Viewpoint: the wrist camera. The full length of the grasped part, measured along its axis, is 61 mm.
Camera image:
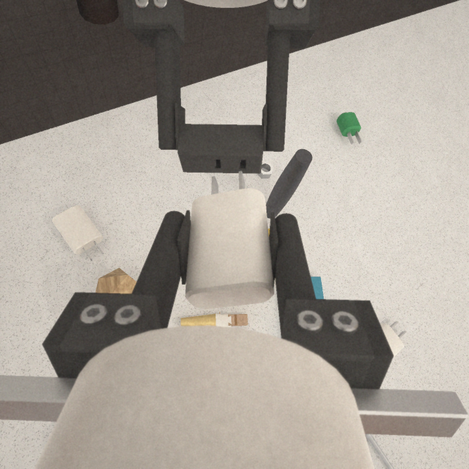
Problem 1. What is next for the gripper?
Swing the grasped part's rear end 2.3° left and 13.8° away from the camera, pivoting on its tip. Turn it 12.6° clockwise, as seen from its rear end. Shift the grasped part 0.7 mm right and 7.8 mm away from the camera. Then slide it straight in.
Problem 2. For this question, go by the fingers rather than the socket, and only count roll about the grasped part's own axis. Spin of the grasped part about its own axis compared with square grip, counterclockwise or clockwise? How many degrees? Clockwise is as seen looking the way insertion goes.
counterclockwise, 12.9°
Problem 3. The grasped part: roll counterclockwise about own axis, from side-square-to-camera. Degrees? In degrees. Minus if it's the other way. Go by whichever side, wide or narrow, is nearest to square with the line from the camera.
13.9
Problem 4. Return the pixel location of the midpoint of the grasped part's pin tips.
(228, 178)
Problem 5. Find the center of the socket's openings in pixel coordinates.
(230, 164)
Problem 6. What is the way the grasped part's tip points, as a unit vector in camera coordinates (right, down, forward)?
[-0.02, -0.81, 0.58]
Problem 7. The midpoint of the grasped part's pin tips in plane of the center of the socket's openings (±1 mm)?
no
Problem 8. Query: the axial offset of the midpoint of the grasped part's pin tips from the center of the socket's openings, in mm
12.7 mm
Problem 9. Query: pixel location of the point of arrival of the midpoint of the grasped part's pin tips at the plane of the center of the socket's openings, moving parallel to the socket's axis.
(229, 155)
